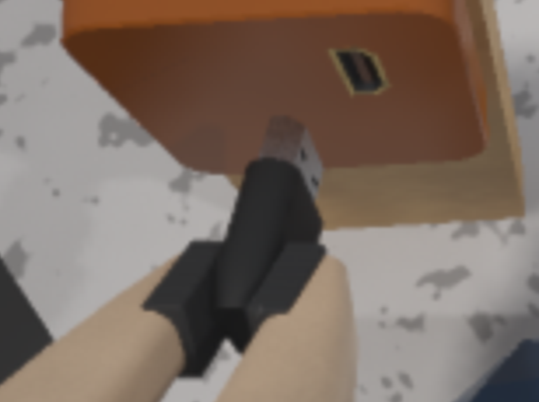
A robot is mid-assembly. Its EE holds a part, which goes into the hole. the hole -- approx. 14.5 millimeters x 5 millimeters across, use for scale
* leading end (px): (300, 146)
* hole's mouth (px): (361, 71)
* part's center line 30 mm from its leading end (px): (252, 317)
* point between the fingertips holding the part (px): (266, 277)
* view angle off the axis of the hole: 65 deg
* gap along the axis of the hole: 11.5 mm
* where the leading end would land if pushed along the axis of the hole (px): (300, 75)
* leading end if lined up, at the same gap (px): (362, 142)
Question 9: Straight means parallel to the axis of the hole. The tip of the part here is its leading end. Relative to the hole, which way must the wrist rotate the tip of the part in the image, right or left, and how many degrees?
Left, 12 degrees
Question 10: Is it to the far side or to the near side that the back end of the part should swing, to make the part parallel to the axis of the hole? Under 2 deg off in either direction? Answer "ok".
far side
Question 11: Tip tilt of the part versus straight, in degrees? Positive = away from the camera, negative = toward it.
+17°
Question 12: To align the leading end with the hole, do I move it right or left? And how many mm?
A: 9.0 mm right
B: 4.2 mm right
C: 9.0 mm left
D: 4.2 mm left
A
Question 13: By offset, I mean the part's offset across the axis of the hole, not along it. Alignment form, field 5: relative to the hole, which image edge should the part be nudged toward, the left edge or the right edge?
Right edge
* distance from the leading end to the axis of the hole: 9.3 mm
